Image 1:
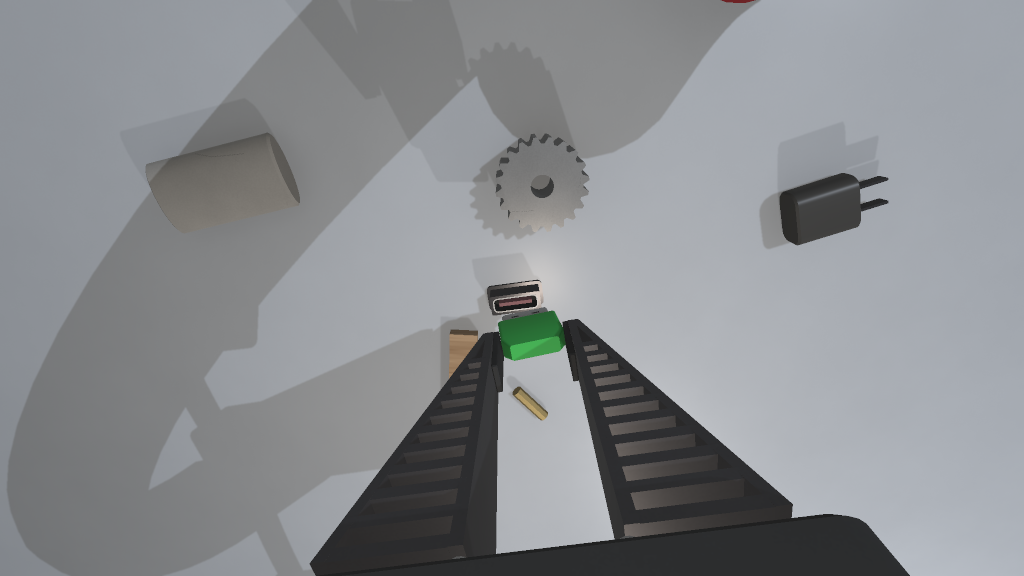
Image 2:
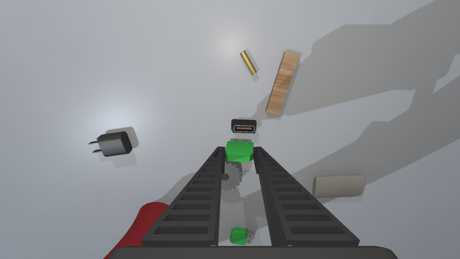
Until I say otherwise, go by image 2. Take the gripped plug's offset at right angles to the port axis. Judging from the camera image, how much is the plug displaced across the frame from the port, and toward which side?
5.7 mm toward the left
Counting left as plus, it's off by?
5.7 mm
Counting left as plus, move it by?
-5.7 mm
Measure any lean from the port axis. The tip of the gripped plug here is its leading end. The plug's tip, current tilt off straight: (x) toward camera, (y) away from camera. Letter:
x
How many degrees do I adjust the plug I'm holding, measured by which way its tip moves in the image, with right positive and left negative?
-6°
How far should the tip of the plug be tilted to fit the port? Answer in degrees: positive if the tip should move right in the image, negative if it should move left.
-6°
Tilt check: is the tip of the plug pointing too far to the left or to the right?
right
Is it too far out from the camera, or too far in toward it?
Too far out from the camera, 3.6 mm.
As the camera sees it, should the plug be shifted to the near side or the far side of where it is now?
the near side
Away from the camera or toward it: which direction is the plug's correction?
Toward the camera.
